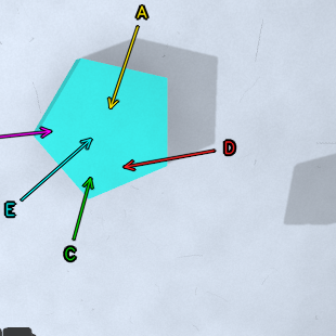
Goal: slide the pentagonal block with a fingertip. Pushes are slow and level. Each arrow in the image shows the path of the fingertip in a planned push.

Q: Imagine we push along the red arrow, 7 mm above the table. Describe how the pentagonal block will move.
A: It slides, and turns clockwise by about 25° (seen from above).
